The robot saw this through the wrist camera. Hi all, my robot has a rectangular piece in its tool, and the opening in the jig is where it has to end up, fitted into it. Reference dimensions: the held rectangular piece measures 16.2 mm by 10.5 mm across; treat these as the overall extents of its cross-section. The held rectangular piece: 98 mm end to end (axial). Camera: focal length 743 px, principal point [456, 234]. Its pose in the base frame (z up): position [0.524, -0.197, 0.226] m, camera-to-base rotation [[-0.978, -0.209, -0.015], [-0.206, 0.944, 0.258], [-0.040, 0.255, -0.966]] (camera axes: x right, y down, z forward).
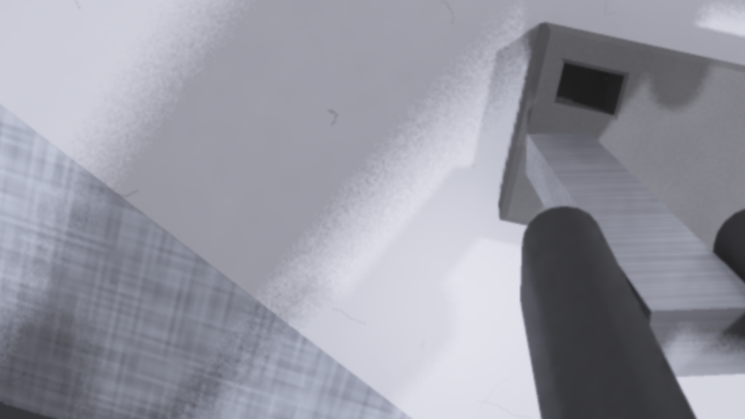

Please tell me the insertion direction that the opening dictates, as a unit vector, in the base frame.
[0.00, 0.00, -1.00]
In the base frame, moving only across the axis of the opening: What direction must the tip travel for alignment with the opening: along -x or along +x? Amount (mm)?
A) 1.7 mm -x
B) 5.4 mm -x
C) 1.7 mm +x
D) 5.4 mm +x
B
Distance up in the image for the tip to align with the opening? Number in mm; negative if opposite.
15.6
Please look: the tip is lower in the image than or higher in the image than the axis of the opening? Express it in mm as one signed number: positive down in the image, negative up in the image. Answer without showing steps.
15.6
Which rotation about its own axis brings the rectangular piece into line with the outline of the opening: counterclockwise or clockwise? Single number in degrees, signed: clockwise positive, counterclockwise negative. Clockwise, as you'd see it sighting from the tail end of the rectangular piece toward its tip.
12
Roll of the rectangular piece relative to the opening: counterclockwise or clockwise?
Counterclockwise
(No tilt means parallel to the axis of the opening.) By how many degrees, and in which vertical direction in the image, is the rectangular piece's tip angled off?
7° up
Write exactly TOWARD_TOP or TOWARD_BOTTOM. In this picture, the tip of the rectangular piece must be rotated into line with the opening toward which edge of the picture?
TOWARD_BOTTOM
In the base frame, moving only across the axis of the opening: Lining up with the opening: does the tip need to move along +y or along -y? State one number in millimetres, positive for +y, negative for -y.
-17.1
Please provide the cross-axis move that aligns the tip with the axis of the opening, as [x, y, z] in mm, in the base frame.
[-5.4, -17.1, 0.0]
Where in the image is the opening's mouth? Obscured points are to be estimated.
[589, 89]
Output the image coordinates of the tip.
[557, 153]
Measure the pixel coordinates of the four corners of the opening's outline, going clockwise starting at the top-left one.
[564, 62], [625, 75], [614, 115], [554, 102]
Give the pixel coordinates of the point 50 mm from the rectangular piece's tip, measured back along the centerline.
[610, 221]
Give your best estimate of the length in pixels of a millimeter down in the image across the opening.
3.8
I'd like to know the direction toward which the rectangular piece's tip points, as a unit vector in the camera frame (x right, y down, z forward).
[-0.08, -0.37, 0.93]
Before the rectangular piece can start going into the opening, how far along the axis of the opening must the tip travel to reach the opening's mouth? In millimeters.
Can't tell exactly when looking along the axis: roughly 0 to 12 mm. A look from the side would help.
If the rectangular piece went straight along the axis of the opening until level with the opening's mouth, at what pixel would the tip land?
[554, 147]
